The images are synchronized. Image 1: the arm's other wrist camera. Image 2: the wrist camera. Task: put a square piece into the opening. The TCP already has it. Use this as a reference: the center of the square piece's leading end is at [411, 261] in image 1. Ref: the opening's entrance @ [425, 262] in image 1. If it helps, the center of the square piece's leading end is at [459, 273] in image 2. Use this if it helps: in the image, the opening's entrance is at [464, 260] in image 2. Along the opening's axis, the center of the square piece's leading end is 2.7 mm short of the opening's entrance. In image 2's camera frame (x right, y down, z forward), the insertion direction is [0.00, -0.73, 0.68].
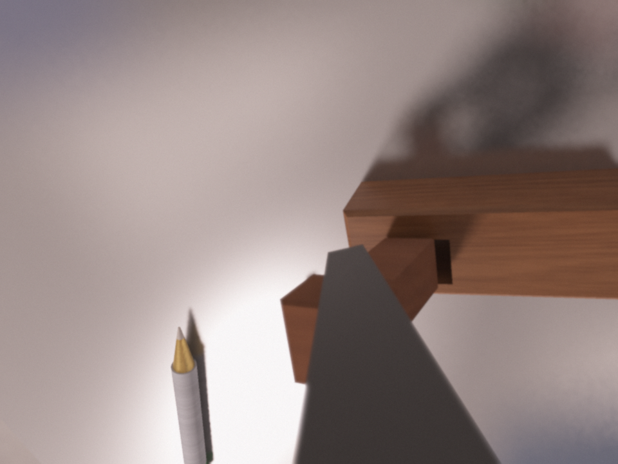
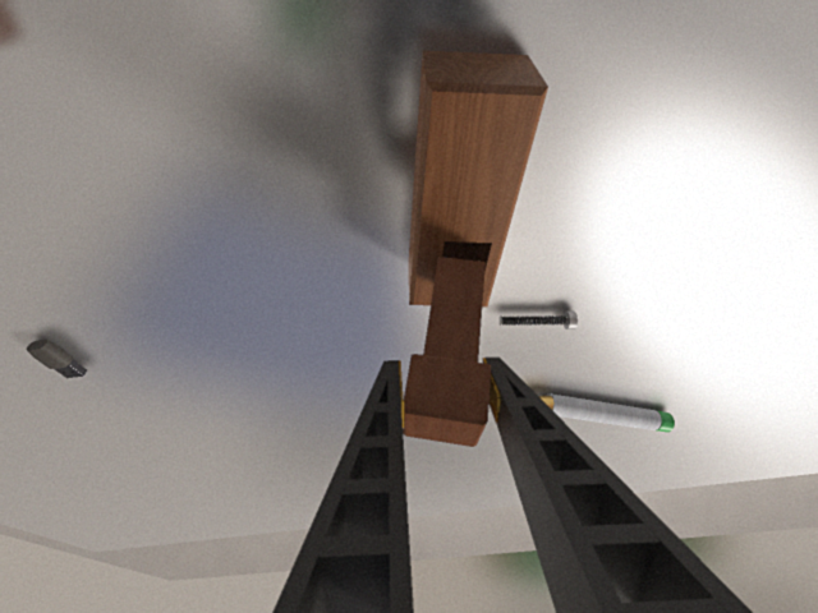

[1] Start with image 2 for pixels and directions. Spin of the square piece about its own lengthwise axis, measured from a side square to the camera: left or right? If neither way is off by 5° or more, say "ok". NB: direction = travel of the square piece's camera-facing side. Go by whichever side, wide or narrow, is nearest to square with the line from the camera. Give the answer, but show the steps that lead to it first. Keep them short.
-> Across its tip, its midline runs from [438, 270] to [480, 275]
Square to the camera, that would run from [438, 271] to [480, 275]
So it's rolled about 2° right
So: ok

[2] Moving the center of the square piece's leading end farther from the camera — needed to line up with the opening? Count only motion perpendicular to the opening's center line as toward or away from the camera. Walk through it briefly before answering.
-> Image 2: tip at [459, 273], opening at [464, 260]
Image 1: tip at [411, 261], opening at [425, 262]
Let g be the gap along the axis, d the offset away from image 2's camera, and s the offset to the right in image 2
s ≈ -2.6 mm
In image 2 it looks 4.2 mm out along the axis: 0.66 g + 0.75 d + 0.01 s = 4.2
In image 1 it looks -4.1 mm across the axis (right is positive): -0.85 d + 0.53 s = -4.1
Solving: g = 2.8 mm, d = 3.2 mm
So: No

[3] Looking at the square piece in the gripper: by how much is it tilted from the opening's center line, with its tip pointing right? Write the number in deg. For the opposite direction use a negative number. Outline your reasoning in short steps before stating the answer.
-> Tip at [459, 273]
50 mm back along its center line: [444, 401]
If it were straight, that would be at [475, 390]
The difference has a component of 33.3 px left
At about 3.42 px/mm, that's 33.3 / 3.42 = 9.7 mm
Its tail end leans asin(9.7 / 50) = 11° that way, so its tip points right
So: 11

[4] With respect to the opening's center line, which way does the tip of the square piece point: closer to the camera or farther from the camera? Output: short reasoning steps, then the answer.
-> If it were straight, the square piece would be seen about 43° from end-on
It's seen about 51° from end-on
Its tail end leans 51 - 43 = 8° farther from the camera, so its tip points closer to the camera
So: Closer
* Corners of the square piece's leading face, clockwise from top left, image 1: [387, 239], [432, 239], [436, 285], [392, 282]
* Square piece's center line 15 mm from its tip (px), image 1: [395, 279]
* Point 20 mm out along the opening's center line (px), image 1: [416, 295]
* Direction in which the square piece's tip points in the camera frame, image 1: [0.50, -0.30, 0.81]
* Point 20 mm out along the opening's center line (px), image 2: [471, 299]
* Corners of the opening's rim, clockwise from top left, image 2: [444, 241], [492, 242], [483, 278], [439, 276]
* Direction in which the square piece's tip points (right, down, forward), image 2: [0.16, -0.83, 0.54]
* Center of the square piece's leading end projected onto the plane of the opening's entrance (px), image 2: [458, 268]
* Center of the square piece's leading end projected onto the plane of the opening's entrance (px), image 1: [413, 257]
